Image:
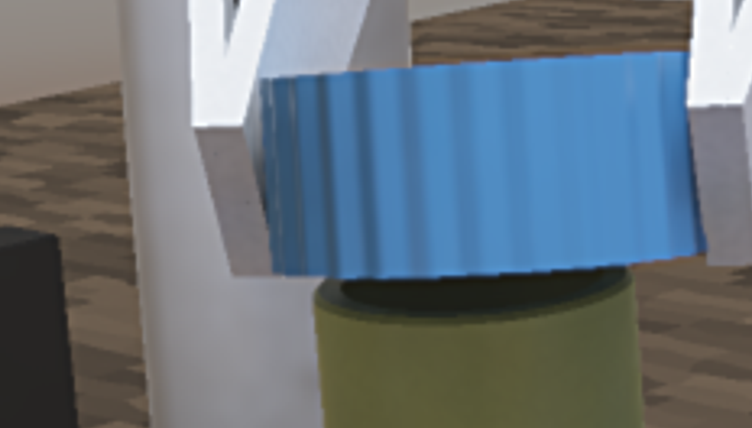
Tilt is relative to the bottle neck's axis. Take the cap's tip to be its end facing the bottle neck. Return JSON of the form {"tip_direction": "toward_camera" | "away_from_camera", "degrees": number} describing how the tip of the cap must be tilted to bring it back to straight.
{"tip_direction": "away_from_camera", "degrees": 10}
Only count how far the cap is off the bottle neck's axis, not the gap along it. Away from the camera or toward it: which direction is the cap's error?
Toward the camera.
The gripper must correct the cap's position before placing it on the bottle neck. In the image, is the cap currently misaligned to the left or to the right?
To the right
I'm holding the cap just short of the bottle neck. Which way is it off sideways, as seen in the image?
Right.
